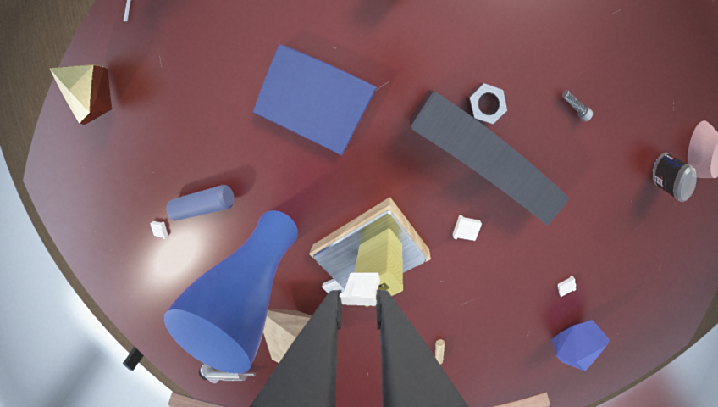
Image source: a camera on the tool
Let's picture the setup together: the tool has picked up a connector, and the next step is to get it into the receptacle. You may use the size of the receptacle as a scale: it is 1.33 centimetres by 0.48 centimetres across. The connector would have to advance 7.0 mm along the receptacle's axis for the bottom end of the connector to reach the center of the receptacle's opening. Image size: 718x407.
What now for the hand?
Swing the connector's back end 6.2° right and 4.7° toward the camera, pivoting on its leading end. Roll it 25.4° counterclockwise, as seen from its back end. Shift the connector 0.006 m right and 0.015 m away from the camera. Then slide it straight in.

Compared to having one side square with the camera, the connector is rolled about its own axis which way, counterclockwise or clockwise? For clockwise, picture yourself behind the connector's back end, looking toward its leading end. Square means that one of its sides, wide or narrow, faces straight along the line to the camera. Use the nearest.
counterclockwise

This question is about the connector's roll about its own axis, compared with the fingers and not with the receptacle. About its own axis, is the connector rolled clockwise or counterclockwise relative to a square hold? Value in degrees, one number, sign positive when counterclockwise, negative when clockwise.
12.7

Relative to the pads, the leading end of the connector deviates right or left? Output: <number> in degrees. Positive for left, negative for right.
-13.0

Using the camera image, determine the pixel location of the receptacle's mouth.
[376, 290]

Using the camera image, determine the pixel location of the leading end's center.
[365, 276]

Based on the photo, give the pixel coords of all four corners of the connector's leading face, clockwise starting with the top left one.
[350, 272], [378, 272], [380, 279], [352, 279]

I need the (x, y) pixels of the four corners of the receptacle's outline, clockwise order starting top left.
[363, 292], [384, 282], [390, 288], [368, 298]

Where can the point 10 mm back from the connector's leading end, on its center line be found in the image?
[360, 292]

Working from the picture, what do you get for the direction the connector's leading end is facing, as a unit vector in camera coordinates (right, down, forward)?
[0.23, -0.50, 0.84]

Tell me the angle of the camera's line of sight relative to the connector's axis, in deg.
46.5°

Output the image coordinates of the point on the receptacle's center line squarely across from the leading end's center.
[375, 300]

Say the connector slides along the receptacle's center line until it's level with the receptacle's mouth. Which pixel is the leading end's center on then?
[366, 266]

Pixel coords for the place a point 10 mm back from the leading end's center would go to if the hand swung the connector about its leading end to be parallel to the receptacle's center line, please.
[362, 291]
